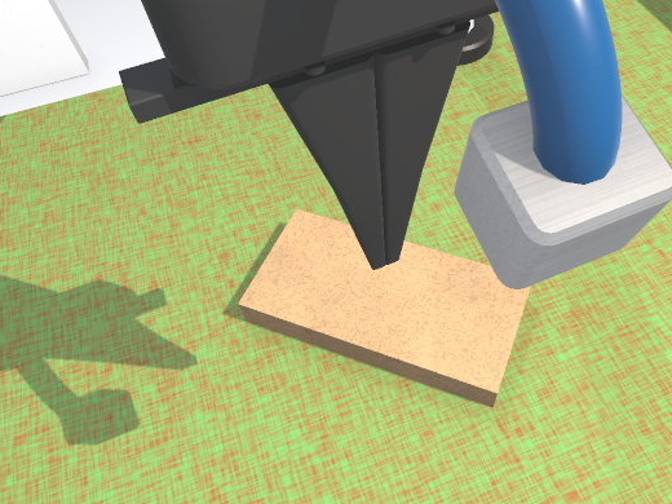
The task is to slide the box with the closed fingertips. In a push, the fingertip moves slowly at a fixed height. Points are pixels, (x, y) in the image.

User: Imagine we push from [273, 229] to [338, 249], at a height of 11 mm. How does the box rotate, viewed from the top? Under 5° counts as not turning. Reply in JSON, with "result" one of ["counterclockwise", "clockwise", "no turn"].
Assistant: {"result": "clockwise"}
